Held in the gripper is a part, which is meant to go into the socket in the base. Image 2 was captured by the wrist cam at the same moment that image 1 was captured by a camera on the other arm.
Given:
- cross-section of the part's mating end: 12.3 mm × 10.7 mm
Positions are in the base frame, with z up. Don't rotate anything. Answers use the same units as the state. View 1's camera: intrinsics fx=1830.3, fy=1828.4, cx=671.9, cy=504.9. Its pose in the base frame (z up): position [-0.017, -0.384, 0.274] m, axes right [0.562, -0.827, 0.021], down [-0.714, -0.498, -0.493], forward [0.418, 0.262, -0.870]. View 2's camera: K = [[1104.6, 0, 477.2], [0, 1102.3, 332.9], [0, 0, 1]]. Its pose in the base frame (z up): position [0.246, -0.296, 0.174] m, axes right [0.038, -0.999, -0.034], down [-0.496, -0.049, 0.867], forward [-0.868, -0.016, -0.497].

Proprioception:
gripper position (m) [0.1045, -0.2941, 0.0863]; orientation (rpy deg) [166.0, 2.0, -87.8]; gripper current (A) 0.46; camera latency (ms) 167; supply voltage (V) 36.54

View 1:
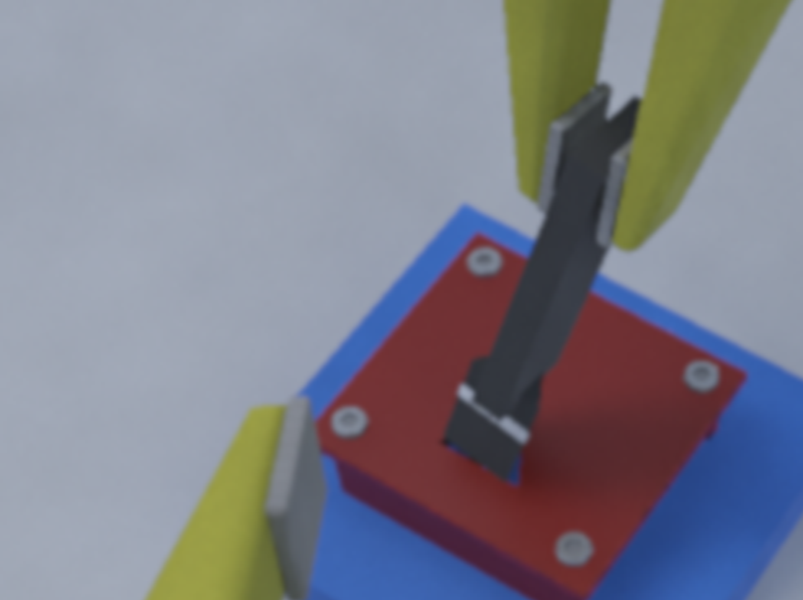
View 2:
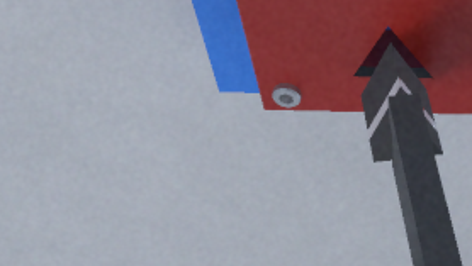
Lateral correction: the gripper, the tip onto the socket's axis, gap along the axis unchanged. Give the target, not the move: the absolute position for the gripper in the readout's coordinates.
[0.1063, -0.2939, 0.0863]
